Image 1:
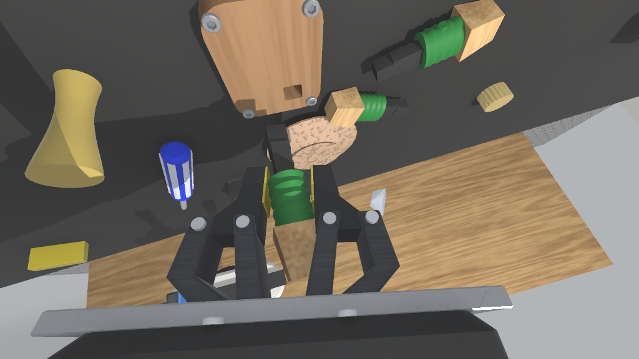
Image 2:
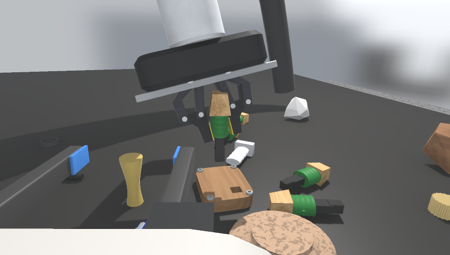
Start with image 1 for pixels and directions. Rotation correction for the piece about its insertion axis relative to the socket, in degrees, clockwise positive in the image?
-10

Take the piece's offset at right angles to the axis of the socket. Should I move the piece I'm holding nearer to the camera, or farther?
I should move it farther.

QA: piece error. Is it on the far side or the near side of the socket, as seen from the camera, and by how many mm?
Near side, 11 mm

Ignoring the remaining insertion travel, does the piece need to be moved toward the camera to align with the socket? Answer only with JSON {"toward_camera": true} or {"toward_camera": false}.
{"toward_camera": false}

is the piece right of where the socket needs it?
no

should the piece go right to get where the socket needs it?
yes

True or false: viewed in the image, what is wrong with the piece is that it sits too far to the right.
False

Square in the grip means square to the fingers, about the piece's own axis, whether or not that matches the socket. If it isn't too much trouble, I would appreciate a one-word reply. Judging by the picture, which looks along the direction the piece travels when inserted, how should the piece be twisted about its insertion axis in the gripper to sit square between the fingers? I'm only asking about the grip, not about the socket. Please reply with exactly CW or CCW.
CCW

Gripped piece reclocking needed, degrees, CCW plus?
+10°
